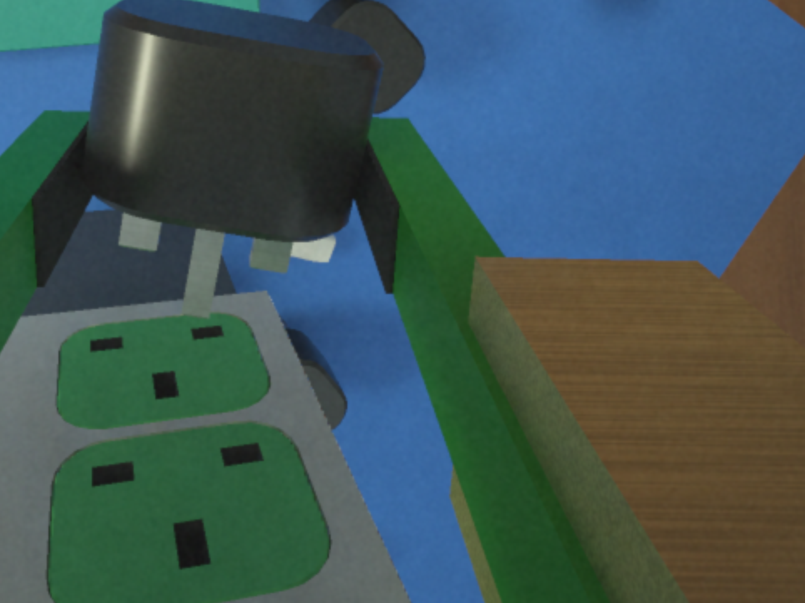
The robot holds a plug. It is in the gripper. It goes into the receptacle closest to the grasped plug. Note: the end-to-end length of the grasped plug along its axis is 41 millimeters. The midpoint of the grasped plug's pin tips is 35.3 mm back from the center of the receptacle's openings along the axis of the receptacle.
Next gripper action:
Swing the plug's rear end 10° left, pivoting on its leading end. Roll it 12° counterclockwise, as seen from its rear end. Shift the plug 3.1 mm left and 7.3 mm toward the camera. Then push it straight in.
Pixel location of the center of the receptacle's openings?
[185, 505]
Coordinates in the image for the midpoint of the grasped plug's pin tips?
[199, 281]
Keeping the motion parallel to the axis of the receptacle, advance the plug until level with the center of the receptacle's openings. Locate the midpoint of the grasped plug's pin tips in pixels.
[203, 471]
